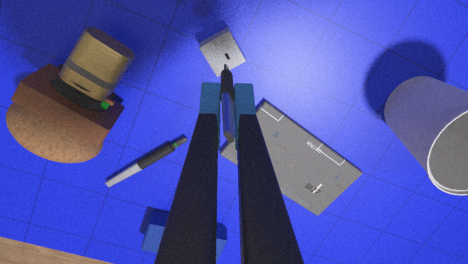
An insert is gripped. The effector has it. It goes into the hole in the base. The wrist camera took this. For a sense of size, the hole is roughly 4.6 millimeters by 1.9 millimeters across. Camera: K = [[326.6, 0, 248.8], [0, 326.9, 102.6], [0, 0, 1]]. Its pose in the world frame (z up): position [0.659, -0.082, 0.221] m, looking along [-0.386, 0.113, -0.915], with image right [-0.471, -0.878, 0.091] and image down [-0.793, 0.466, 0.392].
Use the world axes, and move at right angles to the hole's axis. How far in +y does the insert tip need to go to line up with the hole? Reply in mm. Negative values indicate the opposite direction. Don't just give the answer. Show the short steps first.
Move right ≈ 1.1 mm, along [-0.41, -0.91, 0.00]
Move away from the camera ≈ 0.5 mm, along [-0.91, 0.41, 0.00]
y: 1.1 × -0.91 + 0.5 × 0.41 = -0.8 mm
Answer: -0.8
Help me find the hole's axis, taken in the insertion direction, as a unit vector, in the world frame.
[0.00, 0.00, -1.00]
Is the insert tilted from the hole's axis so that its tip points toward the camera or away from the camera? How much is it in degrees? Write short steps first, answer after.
Tip at (226, 67)
50 mm back along its center line: (227, 108)
If it were straight, that would be at (229, 101)
The difference has a component of 7.2 px away from the camera
At about 2.16 px/mm, that's 7.2 / 2.16 = 3.3 mm
Its back end leans asin(3.3 / 50) = 4° that way, so its tip points toward the camera
Answer: 4° toward
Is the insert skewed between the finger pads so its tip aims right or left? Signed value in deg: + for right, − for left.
0
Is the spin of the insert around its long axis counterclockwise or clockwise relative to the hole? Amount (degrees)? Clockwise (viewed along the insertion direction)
Can't tell exactly from this view: probably between 5° clockwise and 29° counterclockwise. A closer look or another angle would help.
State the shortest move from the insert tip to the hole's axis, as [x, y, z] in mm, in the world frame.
[-0.9, -0.8, 0.0]
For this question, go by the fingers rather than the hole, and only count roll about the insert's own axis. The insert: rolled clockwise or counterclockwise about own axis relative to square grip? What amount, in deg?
Can't tell exactly from this view: probably between 24° counterclockwise and 59° counterclockwise. A closer look or another angle would help.
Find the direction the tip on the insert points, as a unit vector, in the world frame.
[0.05, -0.05, -1.00]
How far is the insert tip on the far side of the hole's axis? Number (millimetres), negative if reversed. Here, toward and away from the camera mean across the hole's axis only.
-0.5
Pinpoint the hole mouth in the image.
(227, 56)
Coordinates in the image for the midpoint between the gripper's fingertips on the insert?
(227, 88)
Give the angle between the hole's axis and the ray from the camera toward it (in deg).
15
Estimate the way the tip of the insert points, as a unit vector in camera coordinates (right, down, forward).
[-0.08, -0.45, 0.89]
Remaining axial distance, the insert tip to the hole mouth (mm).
24.7 mm
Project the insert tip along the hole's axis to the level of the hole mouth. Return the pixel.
(225, 55)
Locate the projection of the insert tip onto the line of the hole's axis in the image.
(228, 67)
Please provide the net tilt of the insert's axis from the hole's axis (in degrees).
4
